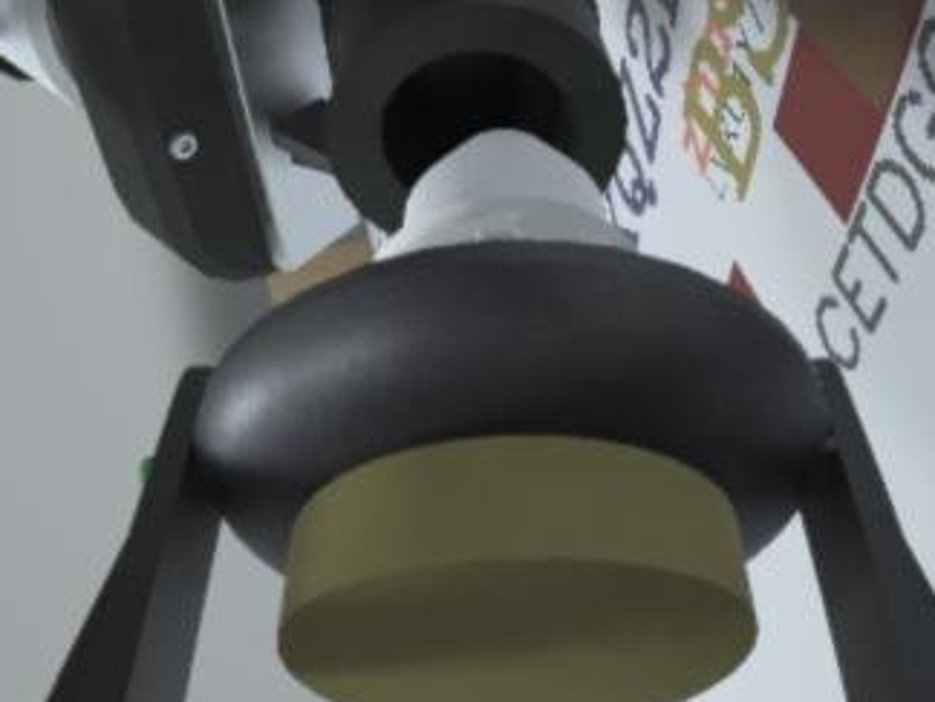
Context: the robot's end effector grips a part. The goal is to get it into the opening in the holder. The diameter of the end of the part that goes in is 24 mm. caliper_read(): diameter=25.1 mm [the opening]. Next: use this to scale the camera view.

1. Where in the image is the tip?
(503, 173)
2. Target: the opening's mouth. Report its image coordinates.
(478, 140)
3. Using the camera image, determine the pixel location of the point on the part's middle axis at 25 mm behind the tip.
(508, 312)
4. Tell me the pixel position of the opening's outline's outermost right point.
(573, 127)
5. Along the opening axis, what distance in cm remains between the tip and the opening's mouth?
0.3 cm
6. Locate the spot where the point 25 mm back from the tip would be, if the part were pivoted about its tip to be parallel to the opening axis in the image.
(524, 312)
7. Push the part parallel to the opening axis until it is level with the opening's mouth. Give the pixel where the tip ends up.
(501, 159)
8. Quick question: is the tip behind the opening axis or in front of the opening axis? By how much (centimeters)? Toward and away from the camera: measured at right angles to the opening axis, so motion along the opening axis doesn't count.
0.3 cm behind
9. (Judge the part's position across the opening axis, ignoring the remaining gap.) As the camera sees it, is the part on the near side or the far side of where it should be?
the far side
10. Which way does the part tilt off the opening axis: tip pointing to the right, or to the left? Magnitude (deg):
4° right
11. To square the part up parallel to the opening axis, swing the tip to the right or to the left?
left
